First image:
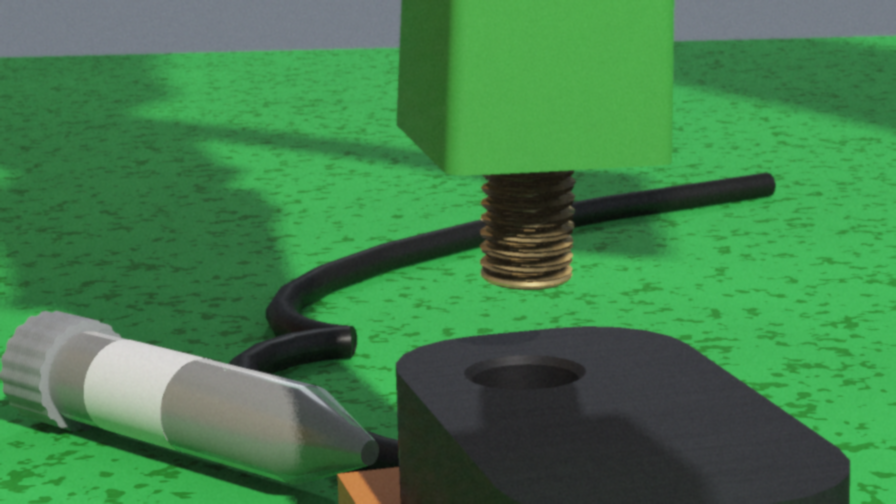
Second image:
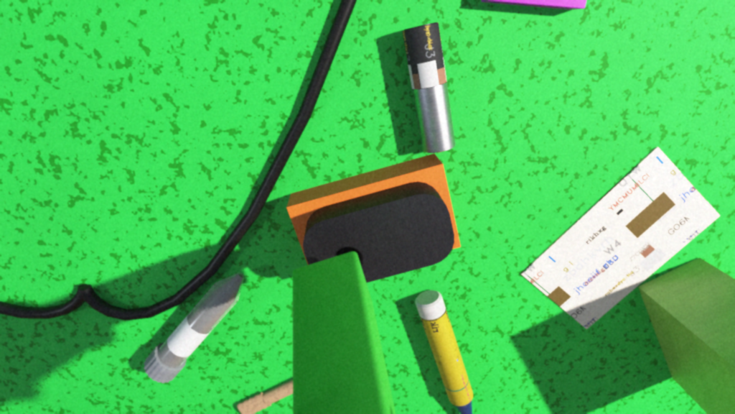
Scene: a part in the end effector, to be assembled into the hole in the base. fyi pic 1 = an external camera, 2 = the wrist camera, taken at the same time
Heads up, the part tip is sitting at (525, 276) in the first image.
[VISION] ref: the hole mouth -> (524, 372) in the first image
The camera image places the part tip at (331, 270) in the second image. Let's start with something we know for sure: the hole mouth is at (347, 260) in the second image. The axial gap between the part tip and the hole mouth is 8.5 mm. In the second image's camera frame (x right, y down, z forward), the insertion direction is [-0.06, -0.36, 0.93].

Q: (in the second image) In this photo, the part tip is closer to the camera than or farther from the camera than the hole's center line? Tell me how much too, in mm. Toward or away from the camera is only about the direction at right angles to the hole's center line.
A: Closer, 0.3 mm

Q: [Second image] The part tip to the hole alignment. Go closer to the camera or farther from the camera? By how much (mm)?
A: Farther, 0.3 mm

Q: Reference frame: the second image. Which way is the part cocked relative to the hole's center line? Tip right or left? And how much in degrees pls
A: Left, 4°

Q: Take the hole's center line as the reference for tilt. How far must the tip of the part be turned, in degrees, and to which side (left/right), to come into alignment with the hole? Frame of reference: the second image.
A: 4 degrees, right

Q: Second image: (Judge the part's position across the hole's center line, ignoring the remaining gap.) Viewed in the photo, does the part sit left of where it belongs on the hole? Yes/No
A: Yes

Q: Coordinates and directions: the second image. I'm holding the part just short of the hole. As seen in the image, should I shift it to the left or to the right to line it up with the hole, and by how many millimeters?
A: To the right, 6.4 mm

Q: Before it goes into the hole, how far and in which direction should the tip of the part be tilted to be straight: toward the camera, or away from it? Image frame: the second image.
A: 3° toward the camera
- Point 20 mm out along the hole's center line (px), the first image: (520, 181)
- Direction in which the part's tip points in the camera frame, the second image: [-0.13, -0.32, 0.94]
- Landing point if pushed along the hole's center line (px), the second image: (331, 259)
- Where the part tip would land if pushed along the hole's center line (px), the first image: (527, 355)

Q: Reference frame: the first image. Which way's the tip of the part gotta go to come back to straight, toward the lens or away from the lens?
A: Toward

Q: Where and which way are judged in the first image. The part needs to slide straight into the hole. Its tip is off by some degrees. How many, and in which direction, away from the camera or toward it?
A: 4 degrees, away from the camera.
